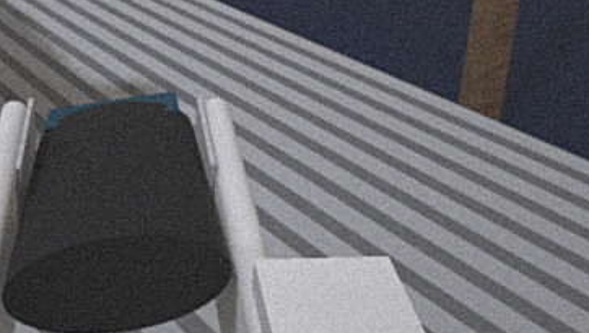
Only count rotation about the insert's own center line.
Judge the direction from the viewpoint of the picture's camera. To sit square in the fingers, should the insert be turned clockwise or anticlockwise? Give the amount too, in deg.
clockwise, 7.8 degrees

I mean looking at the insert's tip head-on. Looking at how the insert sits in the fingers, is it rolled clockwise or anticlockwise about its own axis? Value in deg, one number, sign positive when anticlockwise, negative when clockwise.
-7.8

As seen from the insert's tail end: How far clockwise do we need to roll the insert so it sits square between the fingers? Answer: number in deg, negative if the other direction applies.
7.8
